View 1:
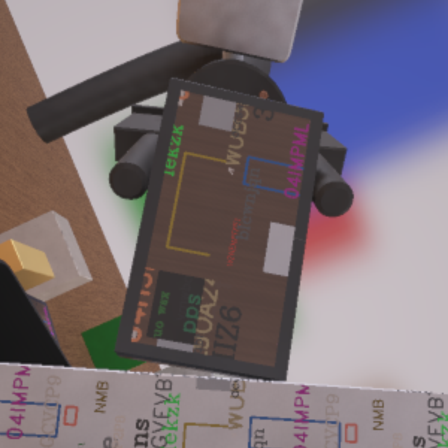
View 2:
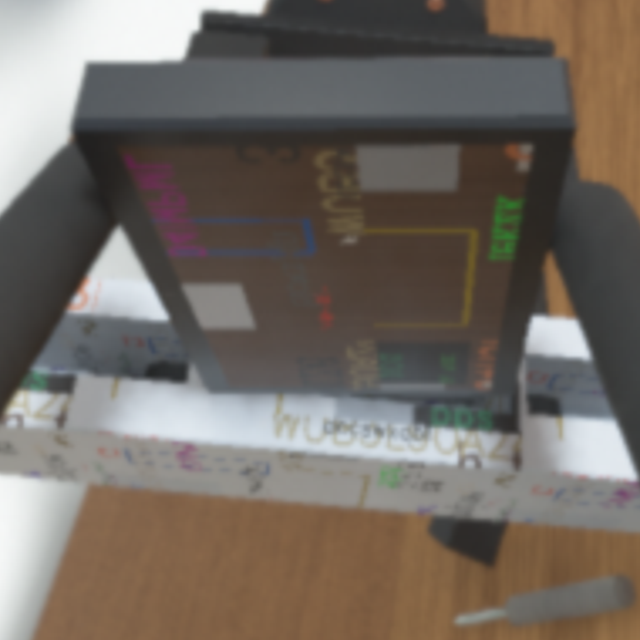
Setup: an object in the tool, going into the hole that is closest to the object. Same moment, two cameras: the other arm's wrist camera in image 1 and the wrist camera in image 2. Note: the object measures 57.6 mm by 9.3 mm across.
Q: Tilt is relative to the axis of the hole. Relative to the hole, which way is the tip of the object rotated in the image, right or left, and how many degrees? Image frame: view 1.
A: Left, 6 degrees
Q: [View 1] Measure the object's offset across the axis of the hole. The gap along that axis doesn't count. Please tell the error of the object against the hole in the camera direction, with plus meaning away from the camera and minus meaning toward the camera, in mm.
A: +1.2 mm
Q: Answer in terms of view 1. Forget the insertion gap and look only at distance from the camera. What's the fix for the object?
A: Move it toward the camera.
